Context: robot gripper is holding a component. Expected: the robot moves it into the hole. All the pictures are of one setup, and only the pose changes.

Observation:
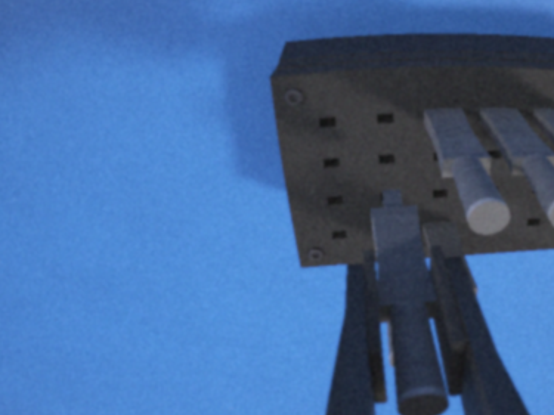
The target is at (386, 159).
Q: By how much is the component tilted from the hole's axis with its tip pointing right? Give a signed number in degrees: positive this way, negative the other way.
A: 0

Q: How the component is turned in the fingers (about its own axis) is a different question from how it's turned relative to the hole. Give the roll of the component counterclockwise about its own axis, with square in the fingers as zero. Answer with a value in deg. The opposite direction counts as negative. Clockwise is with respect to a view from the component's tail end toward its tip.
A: 0

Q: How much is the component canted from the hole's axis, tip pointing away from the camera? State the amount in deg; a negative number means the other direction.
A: 0

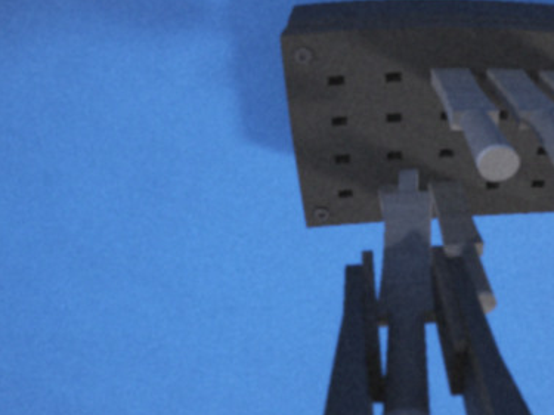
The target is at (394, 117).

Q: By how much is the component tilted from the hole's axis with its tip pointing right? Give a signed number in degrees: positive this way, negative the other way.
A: +8

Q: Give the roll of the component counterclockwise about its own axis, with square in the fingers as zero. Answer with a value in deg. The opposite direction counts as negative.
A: +9

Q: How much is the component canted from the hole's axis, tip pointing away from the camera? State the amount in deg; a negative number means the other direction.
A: -7

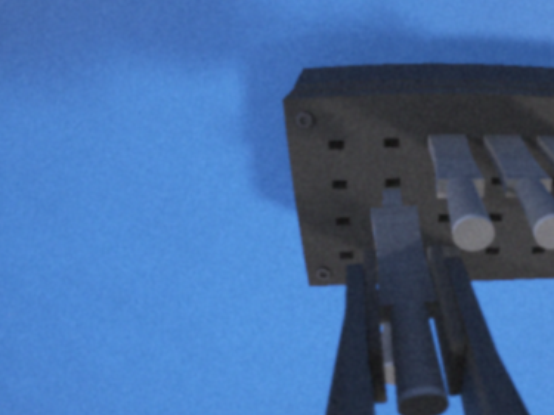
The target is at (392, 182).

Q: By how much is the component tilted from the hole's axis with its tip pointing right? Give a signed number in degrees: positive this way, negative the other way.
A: -5

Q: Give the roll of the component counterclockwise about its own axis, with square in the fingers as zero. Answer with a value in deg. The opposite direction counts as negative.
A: 0

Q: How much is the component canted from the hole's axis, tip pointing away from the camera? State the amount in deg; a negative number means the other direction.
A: -4

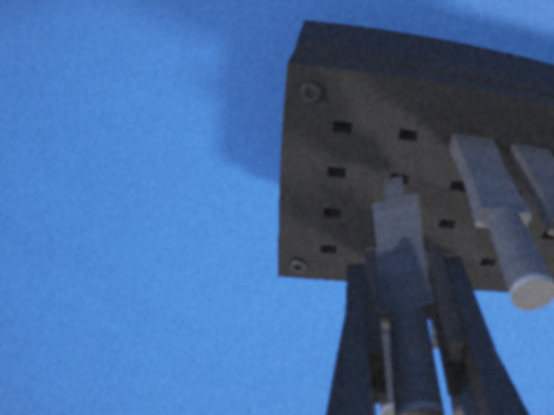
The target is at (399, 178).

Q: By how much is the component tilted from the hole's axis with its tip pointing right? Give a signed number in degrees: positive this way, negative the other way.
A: +1

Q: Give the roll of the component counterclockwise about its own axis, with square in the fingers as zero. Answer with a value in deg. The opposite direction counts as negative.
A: +12

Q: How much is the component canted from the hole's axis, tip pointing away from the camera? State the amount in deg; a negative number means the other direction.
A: -3

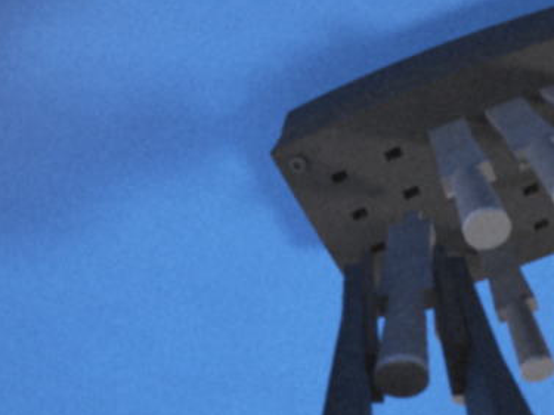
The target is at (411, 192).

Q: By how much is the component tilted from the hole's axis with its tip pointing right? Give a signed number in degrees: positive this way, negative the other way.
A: +4

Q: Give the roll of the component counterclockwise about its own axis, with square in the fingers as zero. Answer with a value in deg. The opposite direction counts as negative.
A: +10

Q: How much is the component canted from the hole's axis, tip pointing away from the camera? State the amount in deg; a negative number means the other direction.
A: +7

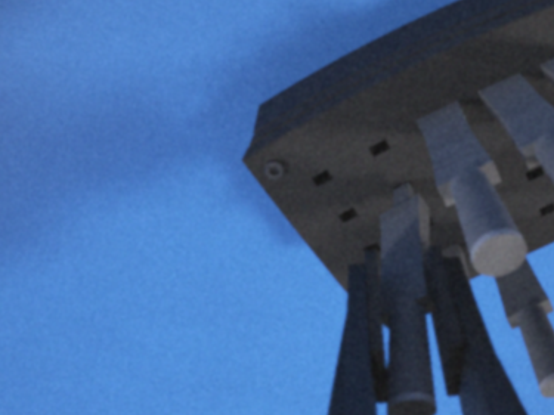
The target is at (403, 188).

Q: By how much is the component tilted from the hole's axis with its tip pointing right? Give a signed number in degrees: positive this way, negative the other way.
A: +5

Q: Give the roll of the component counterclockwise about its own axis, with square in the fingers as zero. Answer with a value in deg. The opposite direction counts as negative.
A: +32

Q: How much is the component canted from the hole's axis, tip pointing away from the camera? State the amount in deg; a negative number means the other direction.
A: -2

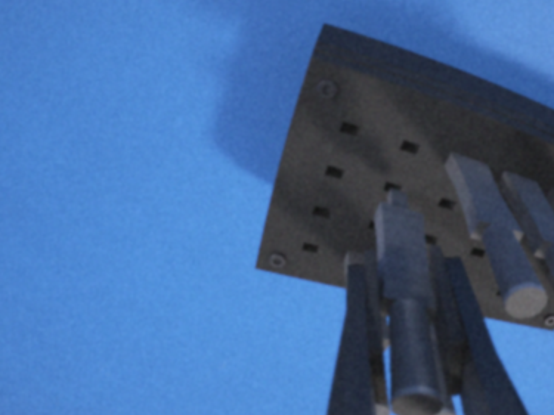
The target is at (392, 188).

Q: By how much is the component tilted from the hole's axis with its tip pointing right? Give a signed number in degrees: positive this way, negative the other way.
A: +2

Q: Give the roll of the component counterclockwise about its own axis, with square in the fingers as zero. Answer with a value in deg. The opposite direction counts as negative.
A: -22

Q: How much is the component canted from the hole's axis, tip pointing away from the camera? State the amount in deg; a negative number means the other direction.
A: +1

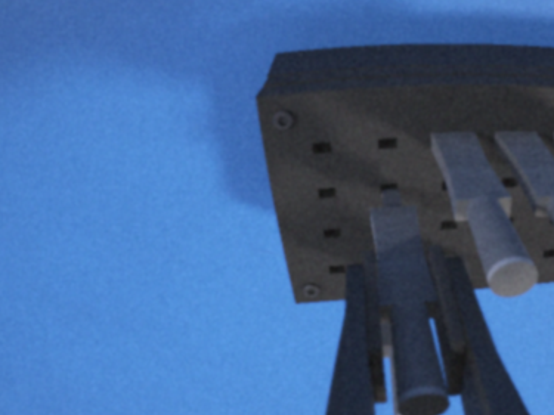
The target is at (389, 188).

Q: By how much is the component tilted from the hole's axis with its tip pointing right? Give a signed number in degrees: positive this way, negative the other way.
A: 0

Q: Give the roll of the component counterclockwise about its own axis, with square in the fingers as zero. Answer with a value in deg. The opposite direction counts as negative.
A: 0

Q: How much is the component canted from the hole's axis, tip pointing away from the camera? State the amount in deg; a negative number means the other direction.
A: 0
